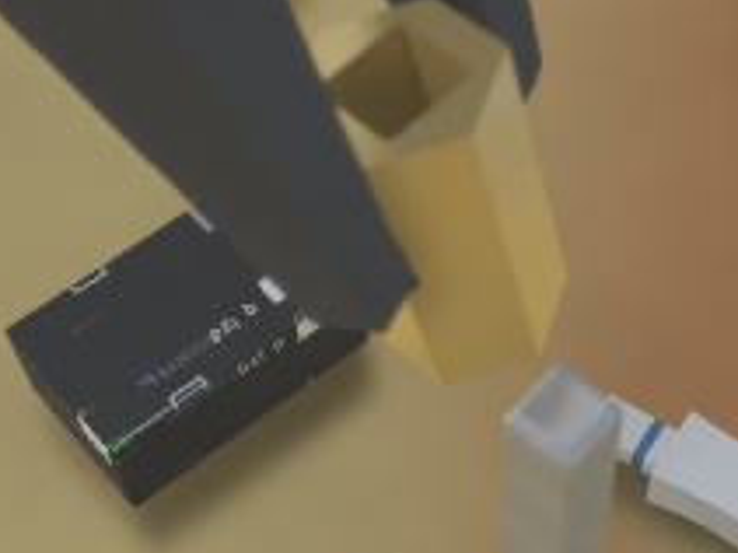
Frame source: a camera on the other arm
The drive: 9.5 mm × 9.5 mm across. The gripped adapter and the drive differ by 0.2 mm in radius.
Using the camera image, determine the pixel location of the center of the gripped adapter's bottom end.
[473, 306]
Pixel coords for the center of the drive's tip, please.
[564, 408]
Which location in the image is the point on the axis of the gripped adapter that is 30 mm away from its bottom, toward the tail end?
[401, 100]
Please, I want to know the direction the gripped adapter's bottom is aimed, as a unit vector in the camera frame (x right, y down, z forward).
[0.18, 0.54, 0.82]
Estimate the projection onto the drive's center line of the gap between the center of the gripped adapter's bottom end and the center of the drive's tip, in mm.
13.5 mm
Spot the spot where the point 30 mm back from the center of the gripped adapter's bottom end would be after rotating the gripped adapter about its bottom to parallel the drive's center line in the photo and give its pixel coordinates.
[469, 113]
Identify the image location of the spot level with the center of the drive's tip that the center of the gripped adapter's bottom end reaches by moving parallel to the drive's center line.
[474, 374]
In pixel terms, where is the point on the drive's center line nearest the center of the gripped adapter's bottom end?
[570, 342]
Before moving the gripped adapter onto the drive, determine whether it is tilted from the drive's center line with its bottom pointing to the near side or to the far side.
near side
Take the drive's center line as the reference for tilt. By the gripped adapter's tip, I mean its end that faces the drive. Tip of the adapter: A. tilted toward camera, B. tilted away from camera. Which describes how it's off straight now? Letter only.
A
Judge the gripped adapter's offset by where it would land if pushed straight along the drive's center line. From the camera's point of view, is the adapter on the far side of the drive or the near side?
The far side
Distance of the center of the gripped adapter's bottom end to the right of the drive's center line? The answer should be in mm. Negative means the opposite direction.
-9.8
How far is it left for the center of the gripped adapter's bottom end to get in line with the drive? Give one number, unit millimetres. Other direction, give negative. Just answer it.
-9.8
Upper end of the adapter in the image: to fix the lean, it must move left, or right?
right
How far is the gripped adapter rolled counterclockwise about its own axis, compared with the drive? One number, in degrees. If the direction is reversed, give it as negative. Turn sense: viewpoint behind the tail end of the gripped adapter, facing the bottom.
-6
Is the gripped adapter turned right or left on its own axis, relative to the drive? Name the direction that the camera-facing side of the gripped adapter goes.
left
